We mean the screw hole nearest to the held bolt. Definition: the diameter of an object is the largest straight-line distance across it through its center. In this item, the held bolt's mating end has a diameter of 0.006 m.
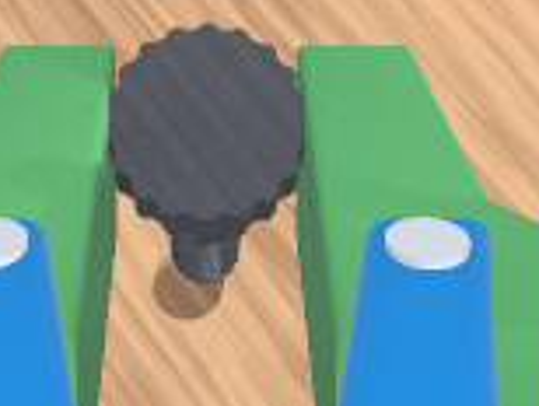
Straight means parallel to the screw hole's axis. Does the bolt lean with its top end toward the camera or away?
toward

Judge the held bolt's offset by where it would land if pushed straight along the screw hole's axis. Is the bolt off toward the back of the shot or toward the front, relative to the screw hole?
Toward the front

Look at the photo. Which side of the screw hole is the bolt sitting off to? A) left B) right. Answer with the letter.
B
